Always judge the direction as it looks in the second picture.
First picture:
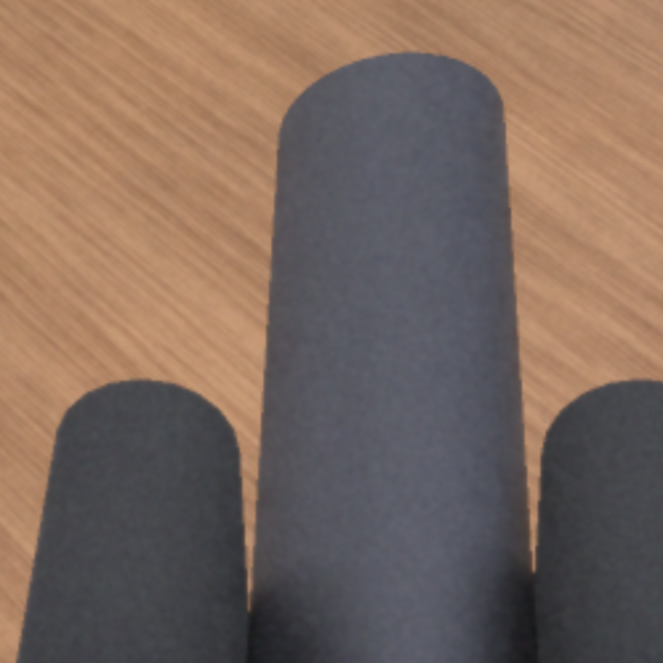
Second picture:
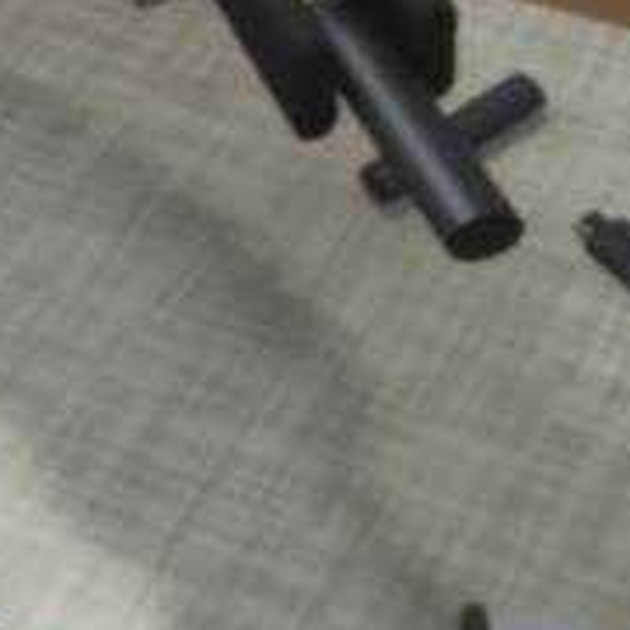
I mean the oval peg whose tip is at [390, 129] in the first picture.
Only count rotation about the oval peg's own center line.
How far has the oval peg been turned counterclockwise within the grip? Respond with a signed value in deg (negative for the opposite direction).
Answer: -17.6

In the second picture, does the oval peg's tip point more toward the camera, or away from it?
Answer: toward
